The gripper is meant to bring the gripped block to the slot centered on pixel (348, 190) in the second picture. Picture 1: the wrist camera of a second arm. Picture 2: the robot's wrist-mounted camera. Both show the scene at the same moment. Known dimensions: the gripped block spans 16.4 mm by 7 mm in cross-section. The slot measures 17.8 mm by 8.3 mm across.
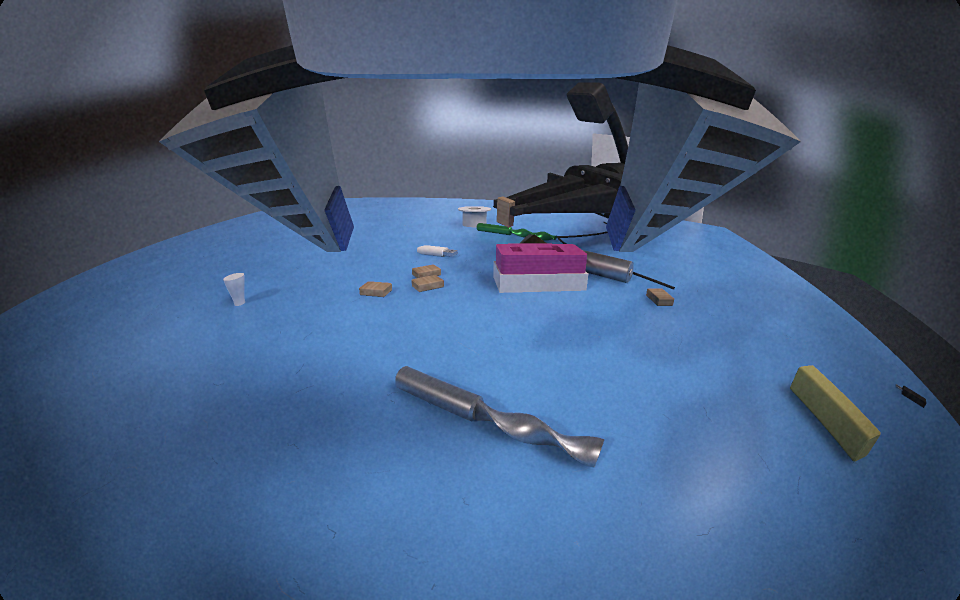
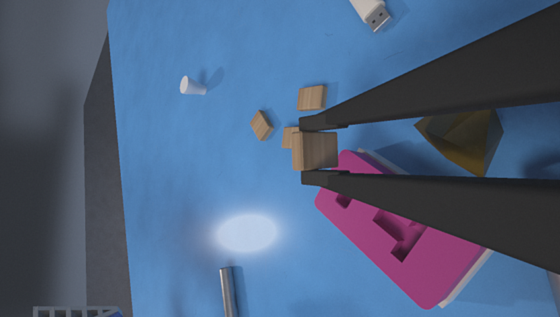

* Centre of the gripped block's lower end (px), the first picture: (504, 224)
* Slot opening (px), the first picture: (516, 248)
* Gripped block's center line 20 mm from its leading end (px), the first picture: (505, 202)
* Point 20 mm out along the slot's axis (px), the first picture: (517, 225)
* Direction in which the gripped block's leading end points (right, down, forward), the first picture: [-0.02, 0.84, 0.54]
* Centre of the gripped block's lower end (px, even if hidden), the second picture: (333, 149)
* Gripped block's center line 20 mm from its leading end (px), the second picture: (301, 151)
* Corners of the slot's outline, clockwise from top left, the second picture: (350, 171), (362, 180), (345, 209), (334, 199)
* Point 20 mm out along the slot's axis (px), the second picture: (323, 189)
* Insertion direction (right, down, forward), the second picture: [0.73, 0.10, 0.68]
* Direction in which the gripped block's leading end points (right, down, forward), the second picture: [0.79, -0.05, 0.61]
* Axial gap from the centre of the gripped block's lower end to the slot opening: 17.6 mm
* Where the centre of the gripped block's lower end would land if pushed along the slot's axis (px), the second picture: (354, 153)
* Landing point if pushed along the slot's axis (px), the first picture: (504, 243)
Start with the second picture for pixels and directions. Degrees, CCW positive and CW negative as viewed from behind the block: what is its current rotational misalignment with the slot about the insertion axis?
30°
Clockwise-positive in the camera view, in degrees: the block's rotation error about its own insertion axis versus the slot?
-30°
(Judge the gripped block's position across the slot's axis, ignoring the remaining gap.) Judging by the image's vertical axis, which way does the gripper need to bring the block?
Down
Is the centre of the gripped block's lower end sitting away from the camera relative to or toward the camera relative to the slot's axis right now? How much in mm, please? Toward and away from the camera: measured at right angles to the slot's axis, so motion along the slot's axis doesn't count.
Toward, 1.1 mm
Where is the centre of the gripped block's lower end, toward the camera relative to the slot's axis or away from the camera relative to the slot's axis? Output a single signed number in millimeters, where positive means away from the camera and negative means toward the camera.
-1.1
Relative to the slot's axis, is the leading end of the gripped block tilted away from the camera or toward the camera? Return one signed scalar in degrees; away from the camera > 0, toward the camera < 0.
-5
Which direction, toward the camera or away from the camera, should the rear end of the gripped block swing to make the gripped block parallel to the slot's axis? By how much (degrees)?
Toward, 5 degrees
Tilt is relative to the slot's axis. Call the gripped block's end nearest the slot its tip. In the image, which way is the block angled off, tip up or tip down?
Tip up
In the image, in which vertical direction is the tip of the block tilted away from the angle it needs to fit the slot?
Up
